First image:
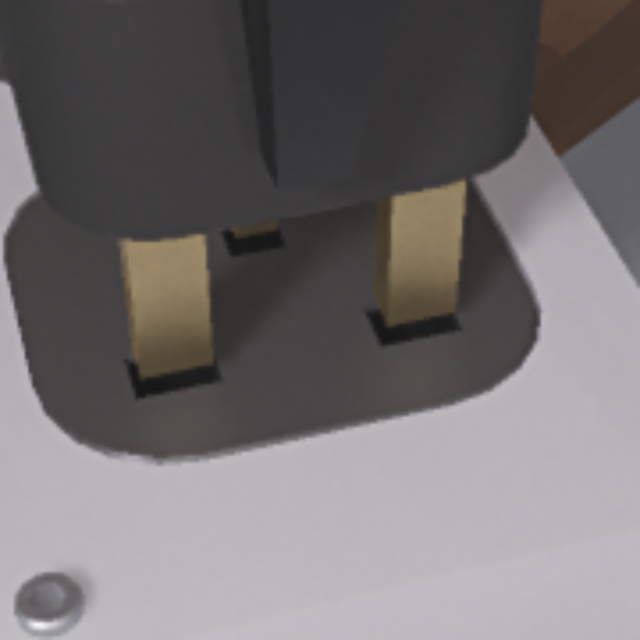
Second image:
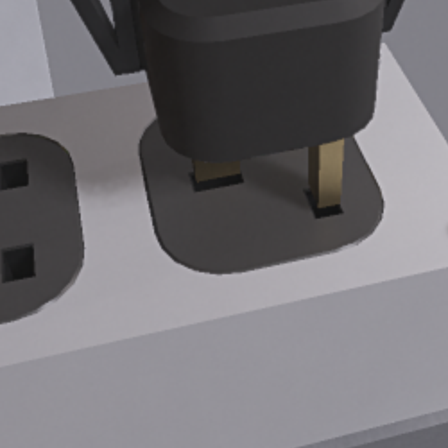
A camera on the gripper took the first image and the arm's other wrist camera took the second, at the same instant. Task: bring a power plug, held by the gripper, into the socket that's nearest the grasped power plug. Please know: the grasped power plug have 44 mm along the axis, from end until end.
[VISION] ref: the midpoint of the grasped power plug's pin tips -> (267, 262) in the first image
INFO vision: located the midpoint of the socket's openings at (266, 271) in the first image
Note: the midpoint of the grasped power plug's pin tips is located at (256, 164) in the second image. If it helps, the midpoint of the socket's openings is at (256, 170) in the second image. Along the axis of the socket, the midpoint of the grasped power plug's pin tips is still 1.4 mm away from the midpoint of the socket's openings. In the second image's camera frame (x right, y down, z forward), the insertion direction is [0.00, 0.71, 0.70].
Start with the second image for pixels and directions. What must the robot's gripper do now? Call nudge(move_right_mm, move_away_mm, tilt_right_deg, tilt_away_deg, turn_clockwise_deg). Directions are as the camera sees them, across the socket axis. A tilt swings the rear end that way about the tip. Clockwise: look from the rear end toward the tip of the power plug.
nudge(-0.2, -0.1, 0, 0, 0)
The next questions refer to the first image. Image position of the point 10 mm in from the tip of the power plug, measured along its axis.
(264, 178)
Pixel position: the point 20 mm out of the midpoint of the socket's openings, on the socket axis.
(261, 98)
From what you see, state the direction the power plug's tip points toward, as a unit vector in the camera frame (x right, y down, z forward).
[0.00, 0.71, 0.70]
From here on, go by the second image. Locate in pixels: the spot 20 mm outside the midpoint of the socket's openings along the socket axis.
(252, 83)
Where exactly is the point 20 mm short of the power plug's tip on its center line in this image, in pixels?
(252, 76)
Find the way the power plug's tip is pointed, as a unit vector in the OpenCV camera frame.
[0.00, 0.71, 0.70]
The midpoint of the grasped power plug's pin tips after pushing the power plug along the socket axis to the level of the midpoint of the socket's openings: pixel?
(257, 170)
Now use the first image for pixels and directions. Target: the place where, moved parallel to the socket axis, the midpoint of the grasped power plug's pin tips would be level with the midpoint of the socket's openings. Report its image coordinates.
(267, 273)
